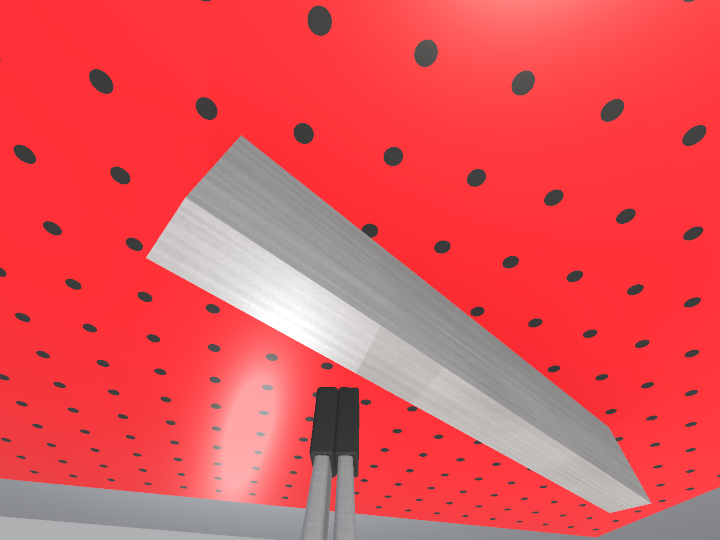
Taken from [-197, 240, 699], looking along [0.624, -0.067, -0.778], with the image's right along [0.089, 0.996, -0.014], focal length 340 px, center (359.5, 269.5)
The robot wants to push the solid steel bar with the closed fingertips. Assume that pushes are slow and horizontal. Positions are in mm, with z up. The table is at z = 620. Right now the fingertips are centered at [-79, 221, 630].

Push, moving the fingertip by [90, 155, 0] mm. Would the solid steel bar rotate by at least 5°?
No.

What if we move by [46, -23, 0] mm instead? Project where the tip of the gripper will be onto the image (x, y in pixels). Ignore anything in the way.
[302, 455]

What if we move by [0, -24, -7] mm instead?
[279, 387]

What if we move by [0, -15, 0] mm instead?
[299, 402]

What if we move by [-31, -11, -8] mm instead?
[297, 331]

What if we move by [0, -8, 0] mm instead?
[317, 401]
